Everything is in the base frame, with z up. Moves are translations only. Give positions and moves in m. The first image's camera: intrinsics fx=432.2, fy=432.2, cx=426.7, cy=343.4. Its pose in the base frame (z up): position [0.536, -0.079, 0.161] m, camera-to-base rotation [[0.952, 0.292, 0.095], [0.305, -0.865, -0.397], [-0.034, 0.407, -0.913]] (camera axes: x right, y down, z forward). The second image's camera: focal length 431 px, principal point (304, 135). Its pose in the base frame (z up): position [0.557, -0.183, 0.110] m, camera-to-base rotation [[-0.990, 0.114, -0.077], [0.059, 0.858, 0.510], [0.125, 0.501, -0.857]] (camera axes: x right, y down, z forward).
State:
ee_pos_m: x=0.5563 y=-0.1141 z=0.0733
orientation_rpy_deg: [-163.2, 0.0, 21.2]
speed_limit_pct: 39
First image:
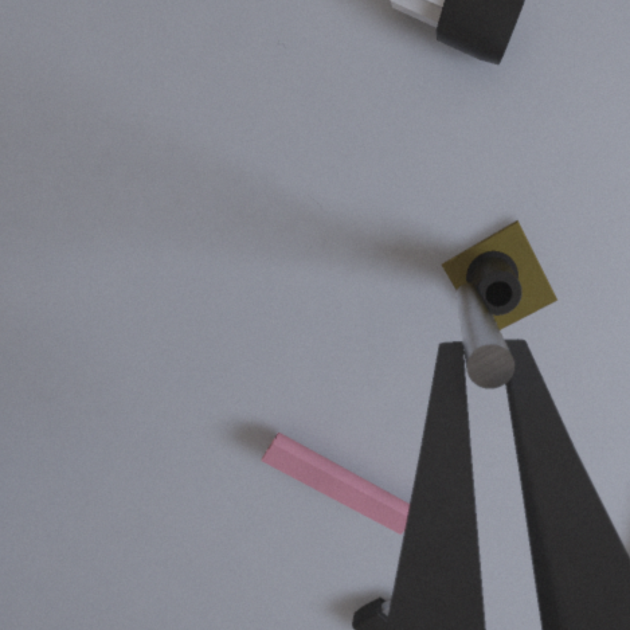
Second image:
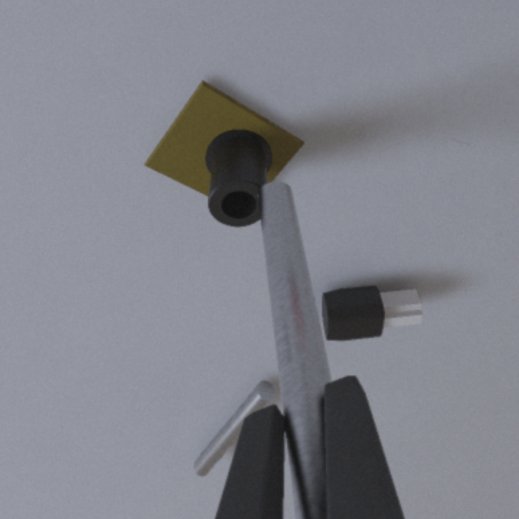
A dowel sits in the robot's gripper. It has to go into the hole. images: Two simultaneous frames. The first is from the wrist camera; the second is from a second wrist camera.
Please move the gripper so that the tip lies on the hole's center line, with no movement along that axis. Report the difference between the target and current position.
x=0.0093 y=0.0032 z=0.0000

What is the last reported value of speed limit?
39%

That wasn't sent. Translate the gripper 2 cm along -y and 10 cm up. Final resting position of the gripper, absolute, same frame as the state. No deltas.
x=0.5563 y=-0.1341 z=0.1733
